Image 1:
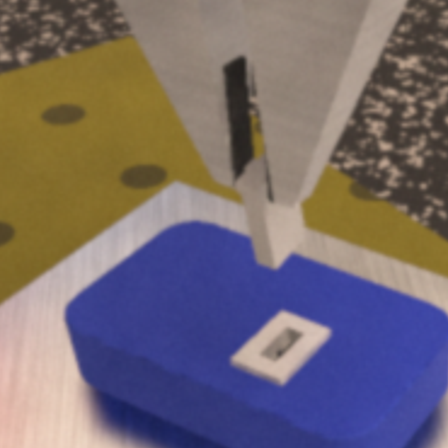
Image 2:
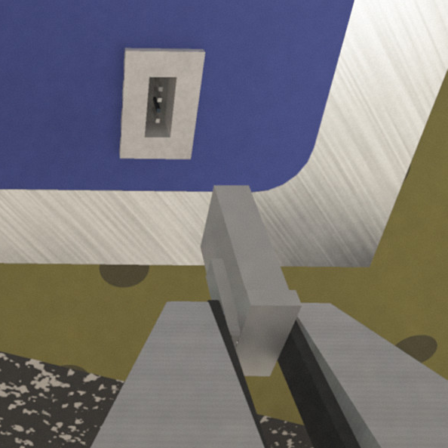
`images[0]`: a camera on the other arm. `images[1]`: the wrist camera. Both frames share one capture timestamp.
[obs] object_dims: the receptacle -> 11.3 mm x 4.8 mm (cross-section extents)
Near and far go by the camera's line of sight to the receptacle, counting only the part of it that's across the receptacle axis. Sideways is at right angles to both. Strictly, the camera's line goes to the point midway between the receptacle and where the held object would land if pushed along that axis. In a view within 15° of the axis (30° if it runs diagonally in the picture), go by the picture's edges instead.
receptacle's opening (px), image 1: (281, 343)
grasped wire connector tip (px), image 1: (281, 250)
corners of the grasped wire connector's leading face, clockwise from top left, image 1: (287, 230), (306, 237), (276, 270), (257, 263)
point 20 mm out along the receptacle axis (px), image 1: (275, 272)
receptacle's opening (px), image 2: (160, 108)
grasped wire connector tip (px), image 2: (222, 216)
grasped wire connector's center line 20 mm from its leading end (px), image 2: (259, 338)
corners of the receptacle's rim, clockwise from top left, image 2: (149, 76), (176, 77), (170, 137), (144, 137)
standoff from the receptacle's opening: 30 mm
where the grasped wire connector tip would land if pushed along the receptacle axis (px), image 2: (186, 130)
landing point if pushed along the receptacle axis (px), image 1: (290, 362)
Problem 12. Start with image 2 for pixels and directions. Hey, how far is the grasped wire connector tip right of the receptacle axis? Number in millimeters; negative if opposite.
3
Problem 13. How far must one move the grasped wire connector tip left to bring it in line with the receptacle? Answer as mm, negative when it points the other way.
3
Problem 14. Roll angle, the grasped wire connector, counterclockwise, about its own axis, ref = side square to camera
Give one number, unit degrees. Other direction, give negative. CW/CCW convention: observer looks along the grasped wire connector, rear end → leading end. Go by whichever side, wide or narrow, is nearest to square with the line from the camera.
-23
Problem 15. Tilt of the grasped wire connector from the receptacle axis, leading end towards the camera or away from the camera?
towards
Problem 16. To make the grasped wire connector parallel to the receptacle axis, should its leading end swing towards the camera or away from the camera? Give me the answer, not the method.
away
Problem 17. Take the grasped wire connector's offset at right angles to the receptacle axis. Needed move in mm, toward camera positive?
6 mm
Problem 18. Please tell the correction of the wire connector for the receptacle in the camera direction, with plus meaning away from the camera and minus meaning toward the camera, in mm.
-6 mm
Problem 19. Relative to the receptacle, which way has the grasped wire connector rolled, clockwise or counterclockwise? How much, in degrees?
0°
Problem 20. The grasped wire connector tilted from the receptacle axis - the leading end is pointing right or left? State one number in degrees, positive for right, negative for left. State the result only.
4
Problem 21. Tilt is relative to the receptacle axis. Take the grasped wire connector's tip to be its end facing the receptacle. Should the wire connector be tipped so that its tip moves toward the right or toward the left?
Its tip should move toward the left.
